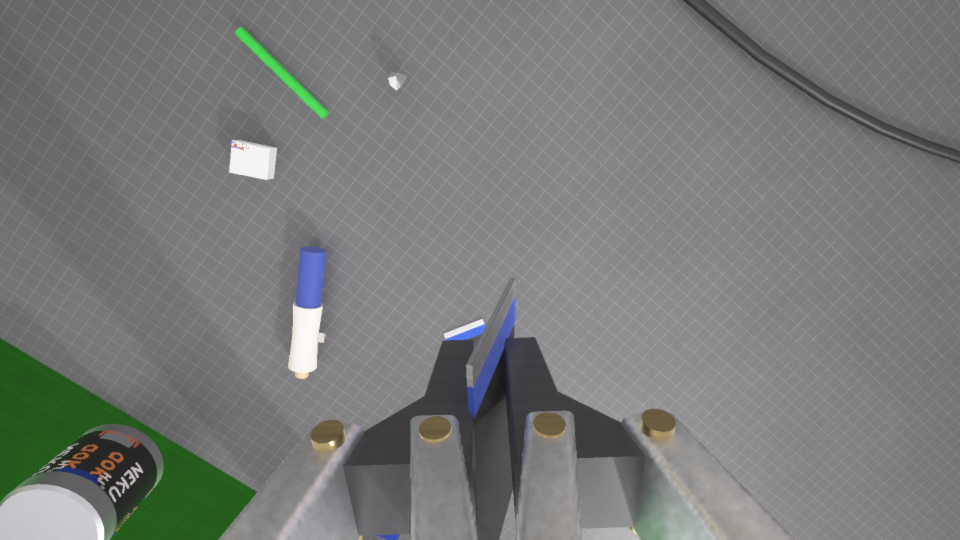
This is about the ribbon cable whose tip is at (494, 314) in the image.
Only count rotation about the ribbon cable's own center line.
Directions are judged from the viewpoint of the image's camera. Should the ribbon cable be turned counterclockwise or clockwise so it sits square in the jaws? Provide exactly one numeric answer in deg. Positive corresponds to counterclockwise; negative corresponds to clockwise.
17
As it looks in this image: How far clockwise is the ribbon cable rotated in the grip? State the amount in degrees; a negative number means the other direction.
17
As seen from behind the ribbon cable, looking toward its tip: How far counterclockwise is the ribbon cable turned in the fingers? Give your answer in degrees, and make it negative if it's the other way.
17
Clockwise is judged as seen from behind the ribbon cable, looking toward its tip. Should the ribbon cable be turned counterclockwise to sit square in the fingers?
No
